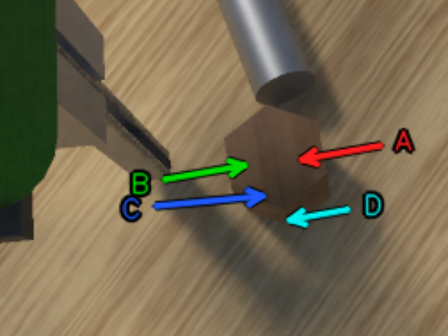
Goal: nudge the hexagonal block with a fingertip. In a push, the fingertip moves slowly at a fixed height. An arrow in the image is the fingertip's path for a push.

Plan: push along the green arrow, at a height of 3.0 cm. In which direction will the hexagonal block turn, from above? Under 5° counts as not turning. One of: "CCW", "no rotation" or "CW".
no rotation
